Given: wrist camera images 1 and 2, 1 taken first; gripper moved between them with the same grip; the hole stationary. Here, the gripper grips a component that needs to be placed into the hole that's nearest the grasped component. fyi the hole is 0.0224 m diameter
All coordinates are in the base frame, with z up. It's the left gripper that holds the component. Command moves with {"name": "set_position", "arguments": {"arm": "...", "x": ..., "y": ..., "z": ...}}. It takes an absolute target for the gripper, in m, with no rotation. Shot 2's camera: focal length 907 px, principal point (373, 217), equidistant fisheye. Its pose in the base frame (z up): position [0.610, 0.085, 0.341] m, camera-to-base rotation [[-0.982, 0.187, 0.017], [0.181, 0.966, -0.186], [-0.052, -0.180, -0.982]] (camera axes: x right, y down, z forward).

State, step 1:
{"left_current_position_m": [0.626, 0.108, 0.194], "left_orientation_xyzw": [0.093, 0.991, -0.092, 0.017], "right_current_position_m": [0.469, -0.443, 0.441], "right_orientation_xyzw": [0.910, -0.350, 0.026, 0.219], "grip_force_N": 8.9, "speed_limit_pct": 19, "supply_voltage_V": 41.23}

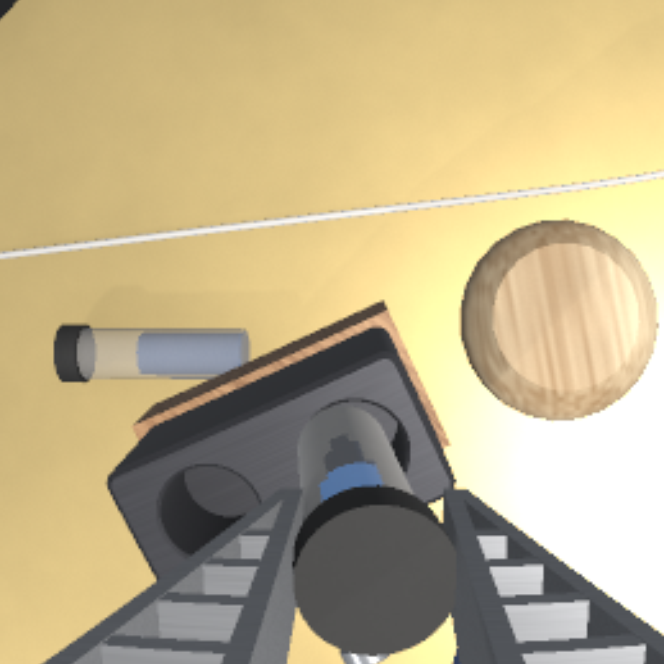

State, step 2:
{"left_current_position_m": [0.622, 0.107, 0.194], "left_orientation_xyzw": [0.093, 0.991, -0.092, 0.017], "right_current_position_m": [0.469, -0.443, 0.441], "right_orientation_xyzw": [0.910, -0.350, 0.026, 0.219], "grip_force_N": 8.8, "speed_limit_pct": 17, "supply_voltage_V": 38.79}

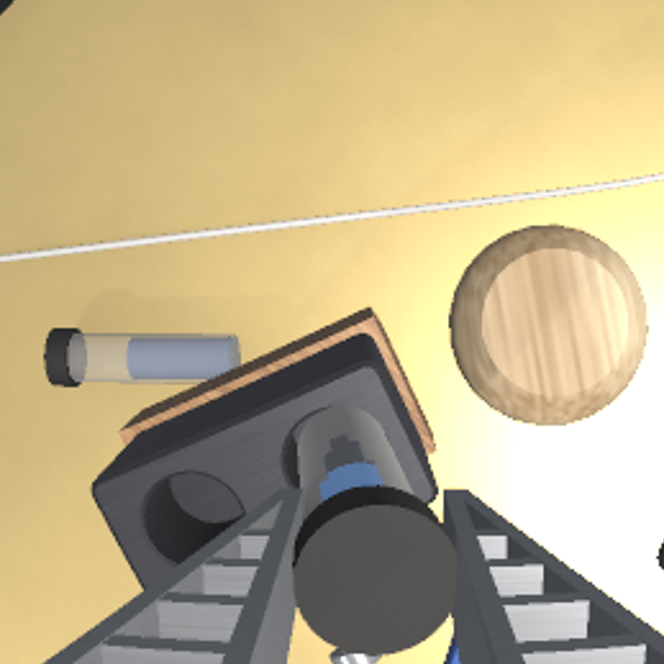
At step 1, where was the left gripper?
[0.626, 0.108, 0.194]
